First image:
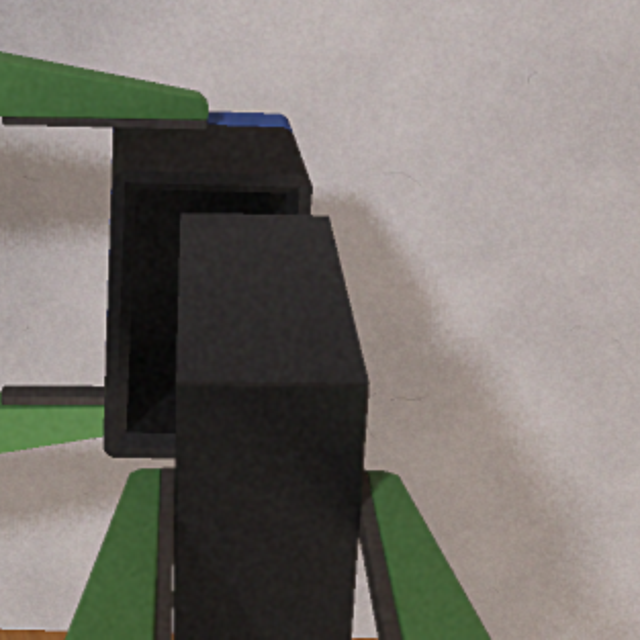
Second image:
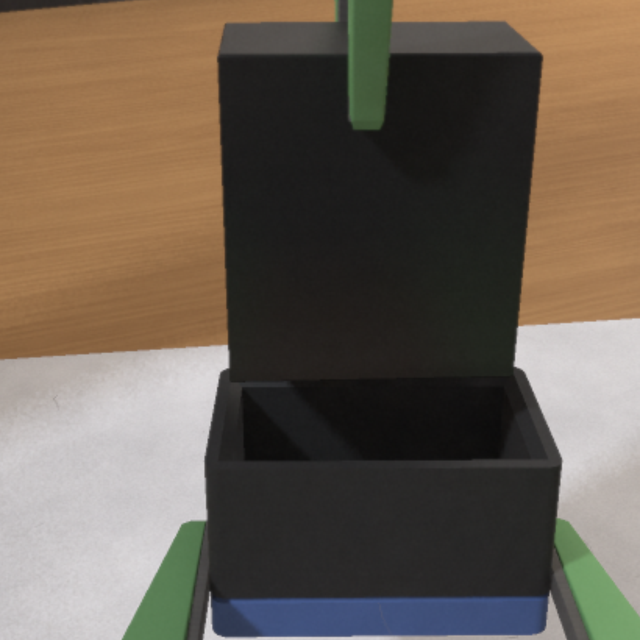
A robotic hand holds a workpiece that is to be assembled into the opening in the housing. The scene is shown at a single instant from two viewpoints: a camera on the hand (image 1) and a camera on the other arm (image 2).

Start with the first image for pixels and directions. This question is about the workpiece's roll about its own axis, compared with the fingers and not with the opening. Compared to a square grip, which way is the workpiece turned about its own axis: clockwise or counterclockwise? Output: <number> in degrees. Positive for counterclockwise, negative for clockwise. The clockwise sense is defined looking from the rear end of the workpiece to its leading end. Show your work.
Across its leading end, its midline runs from (178,338) to (321,340)
Square in the fingers, that would run from (178,338) to (321,340)
So it's rolled about 0°
So: 0

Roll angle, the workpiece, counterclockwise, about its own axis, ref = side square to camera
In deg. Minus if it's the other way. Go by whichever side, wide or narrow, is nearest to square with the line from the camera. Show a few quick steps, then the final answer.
Across its leading end, its midline runs from (178,338) to (321,340)
Square to the camera, that would run from (179,345) to (321,333)
So it's rolled about 6° clockwise
So: -6

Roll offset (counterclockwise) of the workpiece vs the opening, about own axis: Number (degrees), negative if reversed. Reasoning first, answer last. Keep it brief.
Across its leading end, its midline runs from (178,338) to (321,340)
Matched to the opening, that would run from (178,336) to (321,342)
So it's rolled about 2° counterclockwise
So: 2

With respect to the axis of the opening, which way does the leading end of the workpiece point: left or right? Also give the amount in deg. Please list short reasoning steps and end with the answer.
Leading end at (250,339)
50 mm back along its center line: (264,515)
If it were straight, that would be at (283,514)
The difference has a component of 18.7 px left
At about 7.2 px/mm, that's 18.7 / 7.2 = 2.6 mm
Its rear end leans asin(2.6 / 50) = 3° that way, so its leading end points right
So: Right, 3°
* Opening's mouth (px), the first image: (204,321)
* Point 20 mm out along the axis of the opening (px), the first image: (211,378)
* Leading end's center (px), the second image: (365,344)
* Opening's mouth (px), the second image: (377,412)
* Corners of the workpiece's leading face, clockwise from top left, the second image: (234,315), (484,310), (513,377), (229,383)
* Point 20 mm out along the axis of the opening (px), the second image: (380,309)
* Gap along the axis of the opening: 9.8 mm
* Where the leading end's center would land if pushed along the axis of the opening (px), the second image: (365,392)
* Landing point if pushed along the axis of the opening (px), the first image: (245,313)

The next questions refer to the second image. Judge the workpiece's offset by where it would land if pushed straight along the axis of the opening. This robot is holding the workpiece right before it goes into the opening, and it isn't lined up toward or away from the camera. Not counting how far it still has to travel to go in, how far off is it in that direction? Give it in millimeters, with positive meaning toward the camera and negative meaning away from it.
-7.2 mm

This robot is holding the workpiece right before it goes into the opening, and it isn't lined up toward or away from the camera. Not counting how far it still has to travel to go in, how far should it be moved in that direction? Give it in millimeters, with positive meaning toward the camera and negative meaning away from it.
+7.2 mm
